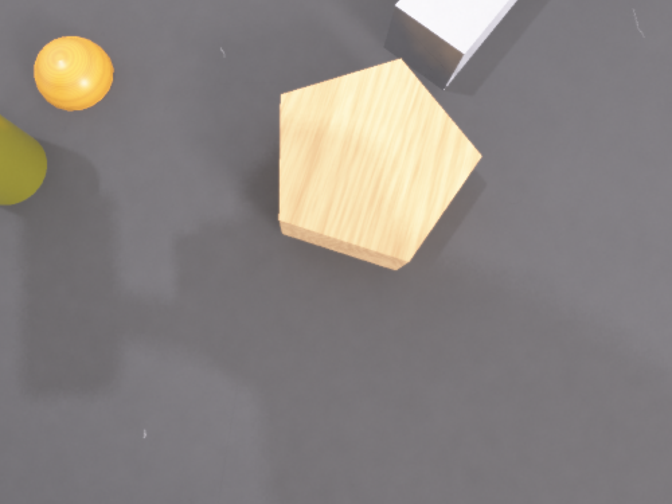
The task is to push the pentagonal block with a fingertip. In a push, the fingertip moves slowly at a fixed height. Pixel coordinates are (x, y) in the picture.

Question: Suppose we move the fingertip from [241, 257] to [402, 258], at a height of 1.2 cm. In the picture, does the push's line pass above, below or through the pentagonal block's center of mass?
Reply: Below it

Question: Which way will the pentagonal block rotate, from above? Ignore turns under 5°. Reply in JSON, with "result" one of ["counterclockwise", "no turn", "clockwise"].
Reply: {"result": "counterclockwise"}
